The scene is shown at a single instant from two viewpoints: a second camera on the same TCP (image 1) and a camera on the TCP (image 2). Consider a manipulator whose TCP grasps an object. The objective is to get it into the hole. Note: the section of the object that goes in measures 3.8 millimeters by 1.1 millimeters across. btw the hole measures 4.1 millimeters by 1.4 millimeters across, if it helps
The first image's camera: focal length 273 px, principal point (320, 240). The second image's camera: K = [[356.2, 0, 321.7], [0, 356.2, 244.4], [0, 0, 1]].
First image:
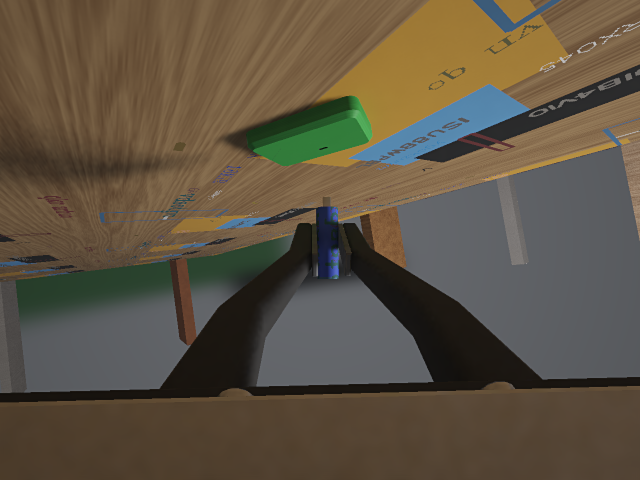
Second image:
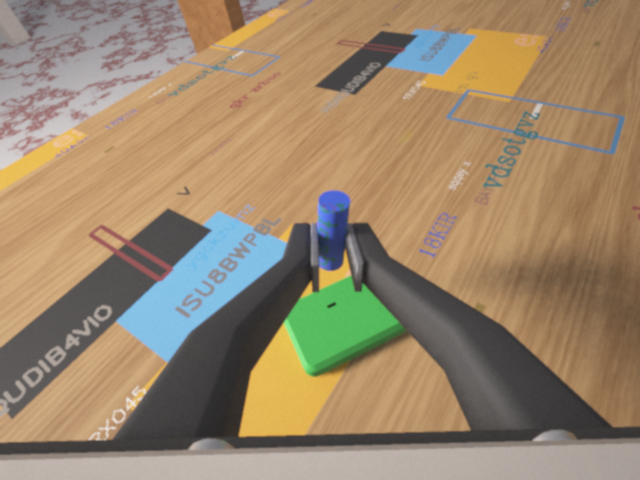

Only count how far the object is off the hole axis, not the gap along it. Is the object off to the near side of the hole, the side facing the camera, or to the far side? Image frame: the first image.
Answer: far
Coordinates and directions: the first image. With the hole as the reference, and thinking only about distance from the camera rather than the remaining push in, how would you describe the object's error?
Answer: Further from the camera than the target
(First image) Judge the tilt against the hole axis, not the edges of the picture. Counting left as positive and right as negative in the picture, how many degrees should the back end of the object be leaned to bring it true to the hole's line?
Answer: -8°
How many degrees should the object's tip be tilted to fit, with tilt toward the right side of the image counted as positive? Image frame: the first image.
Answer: -8°
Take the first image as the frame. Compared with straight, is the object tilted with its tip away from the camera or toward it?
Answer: It's tilted with its tip away from the camera.
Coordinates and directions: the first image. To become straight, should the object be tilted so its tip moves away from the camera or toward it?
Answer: It should be tilted so its tip moves toward the camera.
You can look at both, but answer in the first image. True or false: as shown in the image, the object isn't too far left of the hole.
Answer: False
